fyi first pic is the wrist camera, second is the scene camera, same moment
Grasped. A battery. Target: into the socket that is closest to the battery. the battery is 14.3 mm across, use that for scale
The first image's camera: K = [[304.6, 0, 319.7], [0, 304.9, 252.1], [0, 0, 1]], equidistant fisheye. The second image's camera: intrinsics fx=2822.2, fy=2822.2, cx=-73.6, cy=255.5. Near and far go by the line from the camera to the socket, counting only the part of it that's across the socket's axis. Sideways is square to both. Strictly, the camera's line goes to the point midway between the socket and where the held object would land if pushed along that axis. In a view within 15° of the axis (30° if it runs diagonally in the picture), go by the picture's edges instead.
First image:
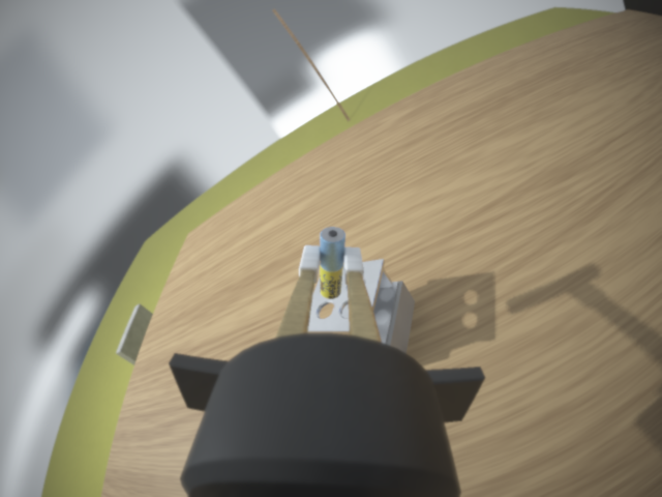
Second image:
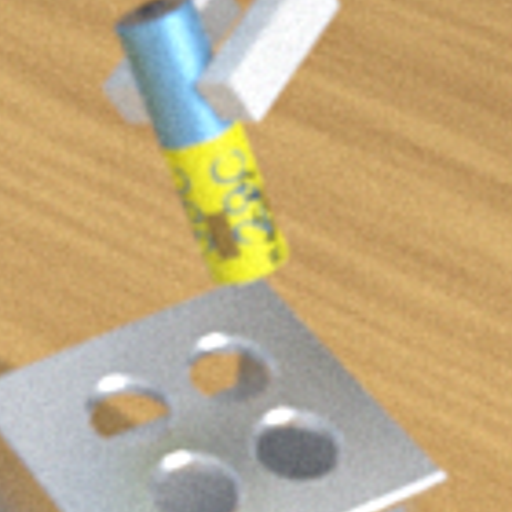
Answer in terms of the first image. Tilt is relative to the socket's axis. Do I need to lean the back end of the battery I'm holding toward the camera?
No.

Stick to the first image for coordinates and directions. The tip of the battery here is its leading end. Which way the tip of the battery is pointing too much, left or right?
It points too much to the left.

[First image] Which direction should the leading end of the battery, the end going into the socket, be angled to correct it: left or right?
right

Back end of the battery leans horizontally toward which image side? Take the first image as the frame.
Right

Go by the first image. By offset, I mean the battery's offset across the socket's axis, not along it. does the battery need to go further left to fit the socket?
no
